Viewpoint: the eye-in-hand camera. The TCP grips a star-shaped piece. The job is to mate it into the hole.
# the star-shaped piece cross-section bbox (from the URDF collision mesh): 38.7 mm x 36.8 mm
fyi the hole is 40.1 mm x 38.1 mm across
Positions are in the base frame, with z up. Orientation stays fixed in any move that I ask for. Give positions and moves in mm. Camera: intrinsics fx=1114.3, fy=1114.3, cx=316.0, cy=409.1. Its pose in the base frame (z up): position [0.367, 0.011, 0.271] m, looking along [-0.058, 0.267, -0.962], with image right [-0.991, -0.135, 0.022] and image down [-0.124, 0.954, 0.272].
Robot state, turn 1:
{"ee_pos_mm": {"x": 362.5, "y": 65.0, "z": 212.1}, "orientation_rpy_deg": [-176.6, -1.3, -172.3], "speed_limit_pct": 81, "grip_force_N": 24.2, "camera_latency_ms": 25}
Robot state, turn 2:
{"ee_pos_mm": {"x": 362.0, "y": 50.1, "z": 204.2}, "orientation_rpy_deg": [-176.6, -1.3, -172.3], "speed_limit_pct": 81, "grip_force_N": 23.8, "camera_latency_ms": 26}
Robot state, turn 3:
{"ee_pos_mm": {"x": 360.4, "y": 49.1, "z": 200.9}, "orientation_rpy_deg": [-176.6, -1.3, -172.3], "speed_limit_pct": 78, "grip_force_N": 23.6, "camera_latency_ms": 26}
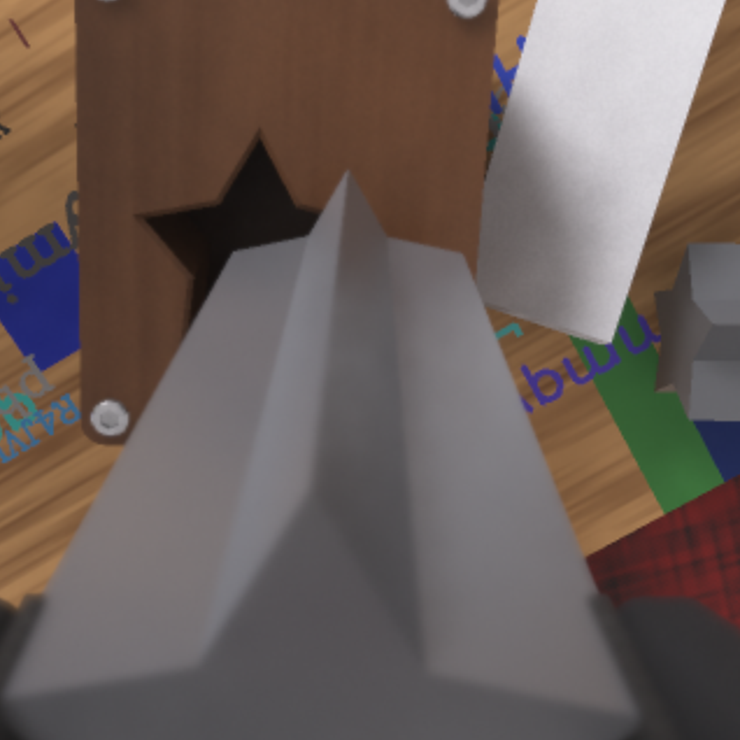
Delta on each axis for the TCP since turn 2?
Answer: {"x": -1.6, "y": -1.0, "z": -3.3}
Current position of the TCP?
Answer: {"x": 360.4, "y": 49.1, "z": 200.9}
